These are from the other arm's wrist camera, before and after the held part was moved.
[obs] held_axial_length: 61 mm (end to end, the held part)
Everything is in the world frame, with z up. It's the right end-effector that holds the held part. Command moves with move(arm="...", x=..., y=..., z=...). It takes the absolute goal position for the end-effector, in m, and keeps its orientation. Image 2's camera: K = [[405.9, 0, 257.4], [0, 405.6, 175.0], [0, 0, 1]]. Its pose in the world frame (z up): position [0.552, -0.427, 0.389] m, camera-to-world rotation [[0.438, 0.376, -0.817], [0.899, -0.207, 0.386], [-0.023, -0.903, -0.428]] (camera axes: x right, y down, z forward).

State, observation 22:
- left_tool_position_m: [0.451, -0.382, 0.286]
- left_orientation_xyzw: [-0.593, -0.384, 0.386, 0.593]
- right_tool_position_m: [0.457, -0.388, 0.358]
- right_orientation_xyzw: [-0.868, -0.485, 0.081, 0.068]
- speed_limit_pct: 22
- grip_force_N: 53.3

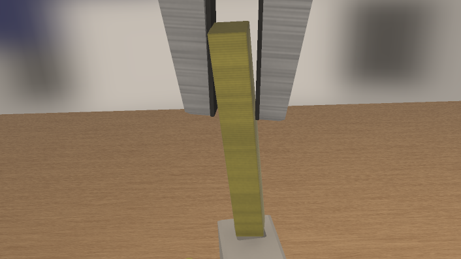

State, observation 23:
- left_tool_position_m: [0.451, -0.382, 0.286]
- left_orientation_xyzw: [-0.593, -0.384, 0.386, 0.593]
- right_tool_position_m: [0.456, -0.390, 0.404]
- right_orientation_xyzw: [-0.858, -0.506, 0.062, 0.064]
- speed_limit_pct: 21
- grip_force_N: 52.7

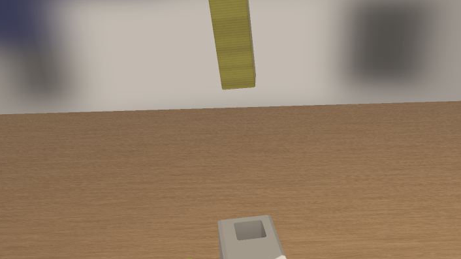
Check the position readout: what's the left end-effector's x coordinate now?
0.451

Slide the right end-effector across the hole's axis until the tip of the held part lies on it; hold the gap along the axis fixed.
move(arm="right", x=0.457, y=-0.388, z=0.404)
